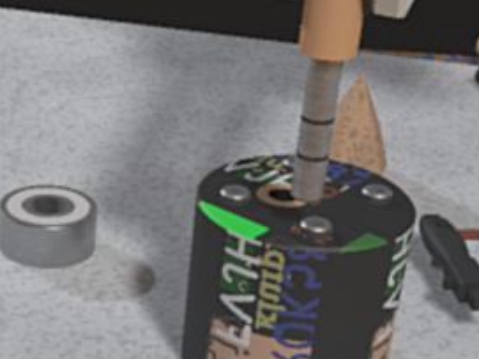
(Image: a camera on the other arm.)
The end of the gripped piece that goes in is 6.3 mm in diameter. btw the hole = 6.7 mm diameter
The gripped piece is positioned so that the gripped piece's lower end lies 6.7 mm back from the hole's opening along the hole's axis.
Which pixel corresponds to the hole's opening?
[283, 195]
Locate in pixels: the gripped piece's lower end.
[306, 197]
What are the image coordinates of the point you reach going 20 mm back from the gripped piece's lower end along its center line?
[320, 101]
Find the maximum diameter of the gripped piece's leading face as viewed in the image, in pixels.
23
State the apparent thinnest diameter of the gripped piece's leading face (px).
9
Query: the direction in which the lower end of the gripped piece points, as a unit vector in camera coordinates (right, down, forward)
[-0.03, 0.84, 0.55]
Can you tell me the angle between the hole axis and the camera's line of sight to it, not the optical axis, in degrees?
65
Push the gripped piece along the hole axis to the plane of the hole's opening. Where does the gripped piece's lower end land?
[301, 228]
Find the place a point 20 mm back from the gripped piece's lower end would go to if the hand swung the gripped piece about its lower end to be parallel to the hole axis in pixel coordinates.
[320, 101]
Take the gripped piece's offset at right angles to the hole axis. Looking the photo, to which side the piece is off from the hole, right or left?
Right
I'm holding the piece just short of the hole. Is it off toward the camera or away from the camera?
It's off toward the camera.
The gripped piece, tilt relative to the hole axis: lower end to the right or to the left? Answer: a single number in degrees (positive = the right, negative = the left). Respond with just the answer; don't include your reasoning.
0
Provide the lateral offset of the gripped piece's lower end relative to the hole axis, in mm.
15
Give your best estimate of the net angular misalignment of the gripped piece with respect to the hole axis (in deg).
0
